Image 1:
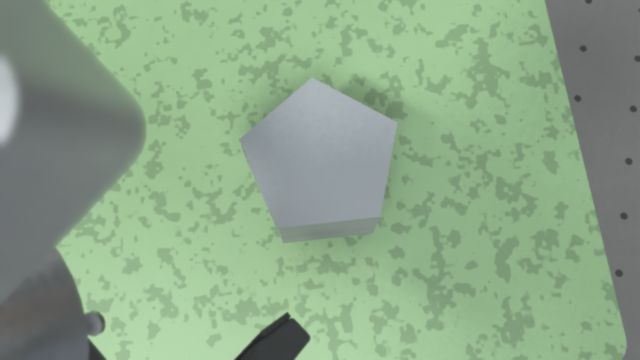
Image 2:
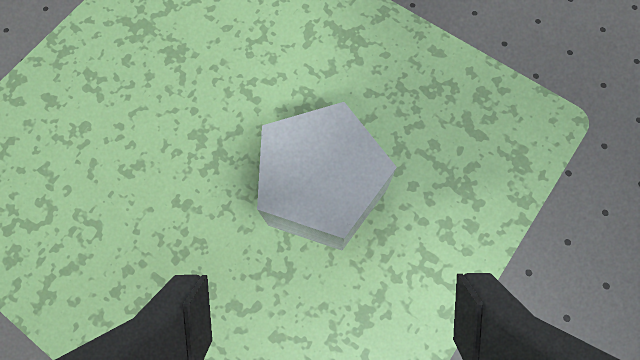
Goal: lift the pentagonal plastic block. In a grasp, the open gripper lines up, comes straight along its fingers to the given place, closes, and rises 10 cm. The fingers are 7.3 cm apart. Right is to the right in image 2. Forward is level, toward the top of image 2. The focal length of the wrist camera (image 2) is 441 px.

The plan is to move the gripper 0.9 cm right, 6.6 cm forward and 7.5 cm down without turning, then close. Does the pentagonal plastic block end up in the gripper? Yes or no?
No
